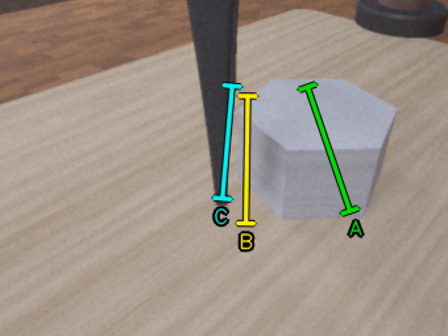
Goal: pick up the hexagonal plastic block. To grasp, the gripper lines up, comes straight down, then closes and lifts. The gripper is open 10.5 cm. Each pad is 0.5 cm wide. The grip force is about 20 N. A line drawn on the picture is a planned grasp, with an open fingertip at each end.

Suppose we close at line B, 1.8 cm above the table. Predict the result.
It slips out as the fingers close.
